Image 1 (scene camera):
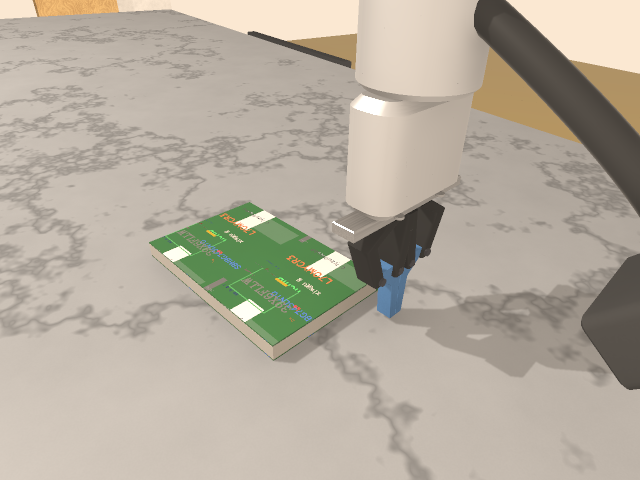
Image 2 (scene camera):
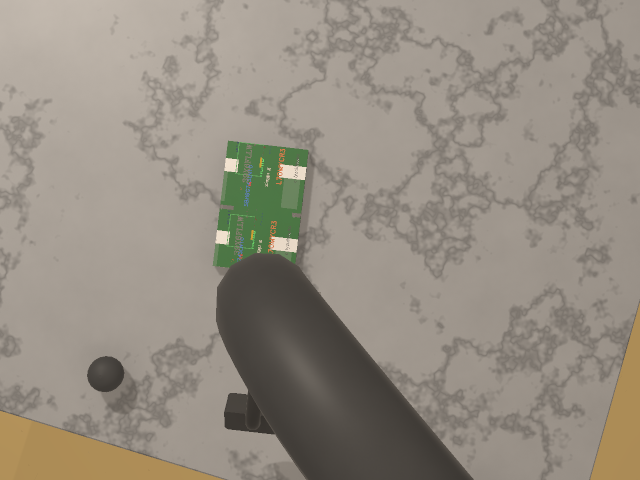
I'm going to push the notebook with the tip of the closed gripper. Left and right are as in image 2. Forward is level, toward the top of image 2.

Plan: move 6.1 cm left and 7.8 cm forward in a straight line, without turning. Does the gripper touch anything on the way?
Yes
